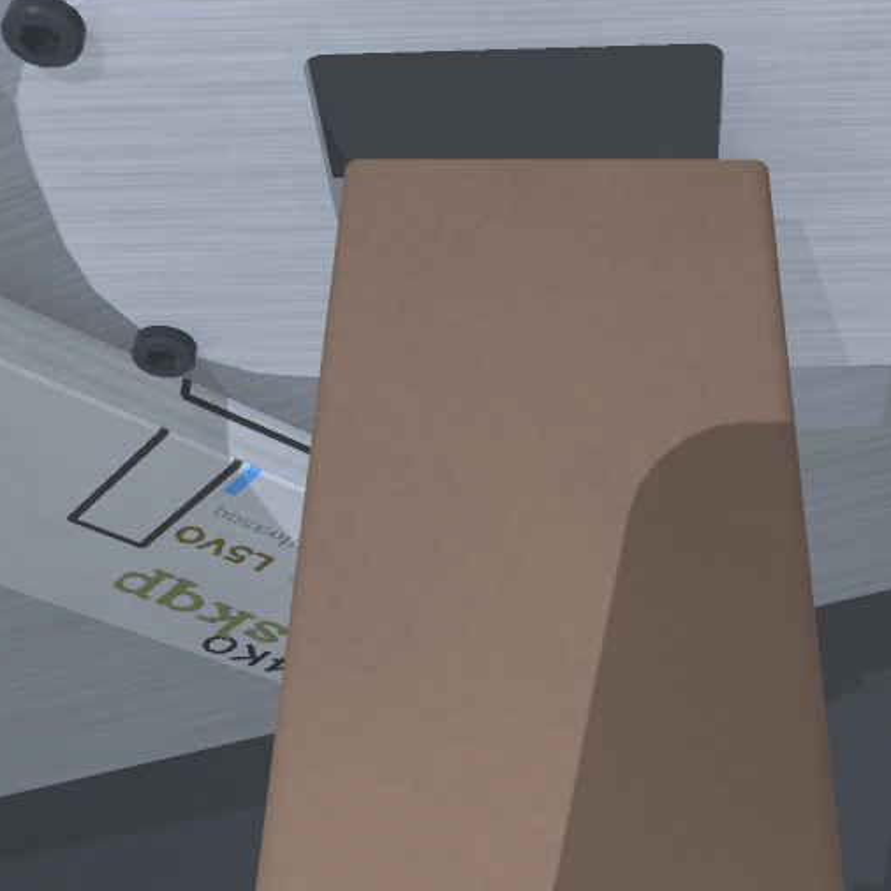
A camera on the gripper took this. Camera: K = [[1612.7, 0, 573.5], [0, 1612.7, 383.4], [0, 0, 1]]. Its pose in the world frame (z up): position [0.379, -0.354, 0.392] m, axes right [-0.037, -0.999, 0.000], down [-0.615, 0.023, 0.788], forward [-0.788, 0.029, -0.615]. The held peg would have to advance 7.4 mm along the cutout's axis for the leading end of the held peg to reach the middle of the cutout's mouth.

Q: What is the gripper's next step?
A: Twist the held peg 2 degrees anticlockwise, as seen from its tail end. Move the held peg 3.0 mm to the left and 3.7 mm nearer to the camera. Then push it straight in.

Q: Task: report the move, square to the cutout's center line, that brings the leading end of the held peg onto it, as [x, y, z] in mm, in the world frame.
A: [3.9, 2.7, 0.0]

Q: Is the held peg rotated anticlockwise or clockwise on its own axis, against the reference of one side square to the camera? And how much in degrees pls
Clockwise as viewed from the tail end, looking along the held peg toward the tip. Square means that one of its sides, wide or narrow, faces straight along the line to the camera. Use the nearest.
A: anticlockwise, 1 degree

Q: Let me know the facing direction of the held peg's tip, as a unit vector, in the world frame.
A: [0.00, 0.00, -1.00]

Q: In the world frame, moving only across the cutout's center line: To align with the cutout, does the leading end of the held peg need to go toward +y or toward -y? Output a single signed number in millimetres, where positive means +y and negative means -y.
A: 2.7

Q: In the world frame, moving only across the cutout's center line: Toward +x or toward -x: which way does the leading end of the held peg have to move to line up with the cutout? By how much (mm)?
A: +x, 3.9 mm
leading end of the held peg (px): (557, 247)
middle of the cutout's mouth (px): (520, 144)
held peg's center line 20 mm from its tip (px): (555, 461)
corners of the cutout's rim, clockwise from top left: (300, 55), (725, 42), (717, 223), (339, 233)
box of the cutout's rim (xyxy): [300, 42, 725, 233]
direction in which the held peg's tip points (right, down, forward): [0.00, -0.79, 0.62]
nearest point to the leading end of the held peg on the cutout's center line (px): (518, 212)
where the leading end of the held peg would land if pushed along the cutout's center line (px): (558, 179)
